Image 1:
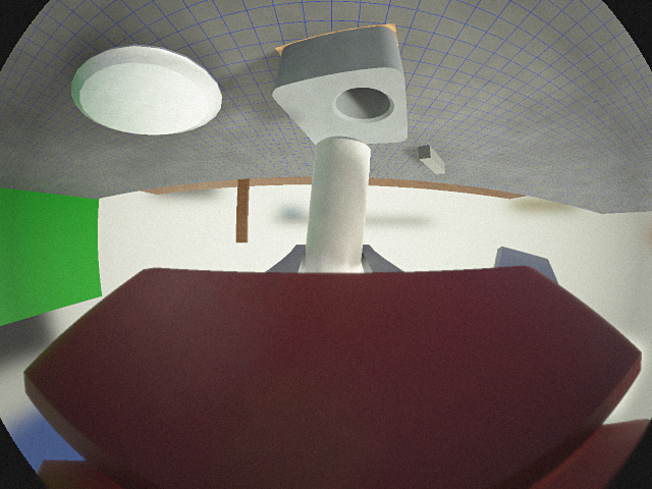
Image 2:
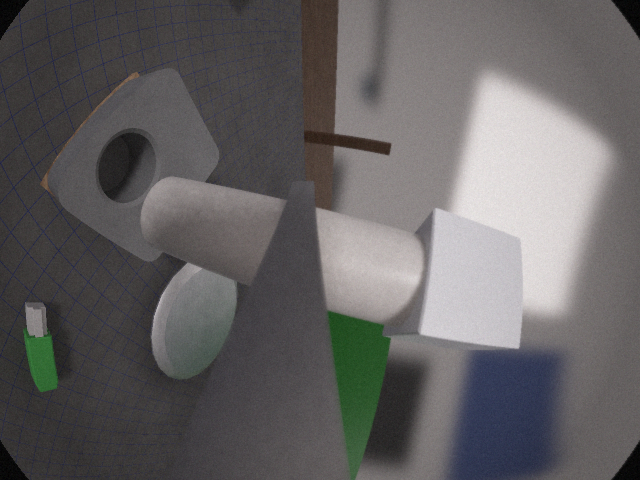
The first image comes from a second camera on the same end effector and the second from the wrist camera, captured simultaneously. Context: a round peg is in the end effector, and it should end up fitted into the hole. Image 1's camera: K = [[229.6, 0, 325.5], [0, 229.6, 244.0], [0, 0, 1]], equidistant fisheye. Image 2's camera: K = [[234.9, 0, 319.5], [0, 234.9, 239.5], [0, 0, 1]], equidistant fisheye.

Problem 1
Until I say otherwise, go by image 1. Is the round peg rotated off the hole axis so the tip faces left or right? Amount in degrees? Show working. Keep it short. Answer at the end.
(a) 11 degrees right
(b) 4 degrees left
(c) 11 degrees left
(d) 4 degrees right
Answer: Tip at (343, 145)
50 mm back along its center line: (334, 246)
If it were straight, that would be at (340, 247)
The difference has a component of 6.8 px left
At about 2.16 px/mm, that's 6.8 / 2.16 = 3.1 mm
Its rear end leans asin(3.1 / 50) = 4° that way, so its tip points right
Answer: d
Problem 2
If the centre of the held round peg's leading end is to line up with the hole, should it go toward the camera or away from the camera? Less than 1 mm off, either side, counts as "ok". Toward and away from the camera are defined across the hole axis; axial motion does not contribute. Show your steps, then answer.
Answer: Image 1: tip at (343, 145), hole at (363, 107)
Image 2: tip at (164, 212), hole at (130, 168)
Let g be the gap along the axis, d the offset away from image 1's camera, and s the offset to the right in image 1
s ≈ -10.5 mm
In image 1 it looks 19.1 mm out along the axis: 0.8 g + 0.6 d + 0.03 s = 19.1
In image 2 it looks 12.3 mm across the axis (down is positive): -0.77 d - 0.63 s = 12.3
Solving: g = 29.8 mm, d = -7.4 mm
Answer: away
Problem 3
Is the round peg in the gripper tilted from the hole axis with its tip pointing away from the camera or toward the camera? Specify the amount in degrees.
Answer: 6 degrees toward
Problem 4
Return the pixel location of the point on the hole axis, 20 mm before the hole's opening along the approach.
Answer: (363, 136)
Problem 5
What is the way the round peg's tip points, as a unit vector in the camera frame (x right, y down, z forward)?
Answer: [0.09, -0.99, -0.07]
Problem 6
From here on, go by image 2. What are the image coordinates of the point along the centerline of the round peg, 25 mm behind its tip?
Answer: (217, 228)
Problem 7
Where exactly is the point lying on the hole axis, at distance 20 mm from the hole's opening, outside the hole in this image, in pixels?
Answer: (152, 174)
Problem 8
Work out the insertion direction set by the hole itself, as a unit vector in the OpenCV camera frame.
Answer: [-0.93, -0.30, 0.22]
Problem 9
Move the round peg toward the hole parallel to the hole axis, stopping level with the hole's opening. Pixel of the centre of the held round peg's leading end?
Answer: (129, 197)
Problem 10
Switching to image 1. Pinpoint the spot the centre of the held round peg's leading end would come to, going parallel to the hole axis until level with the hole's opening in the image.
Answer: (344, 99)
